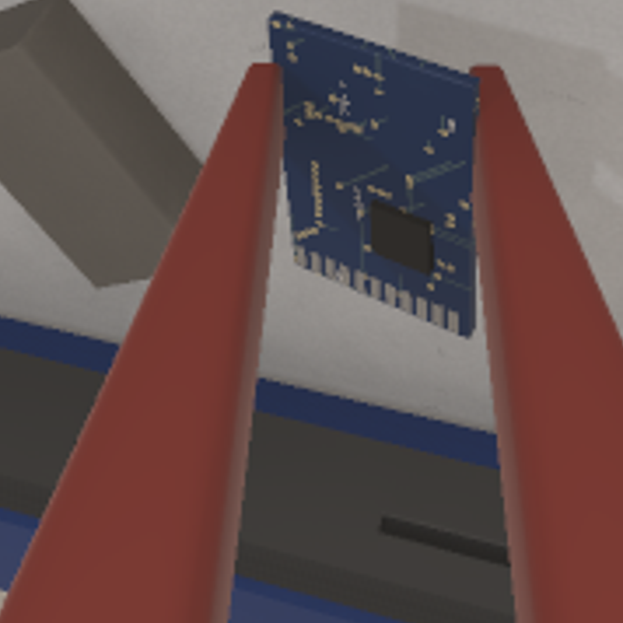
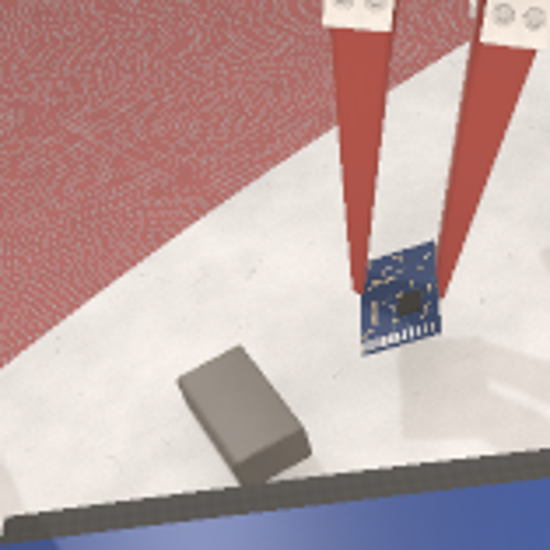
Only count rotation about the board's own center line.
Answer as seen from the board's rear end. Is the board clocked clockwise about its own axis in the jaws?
Yes
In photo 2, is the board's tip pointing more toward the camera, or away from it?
Toward
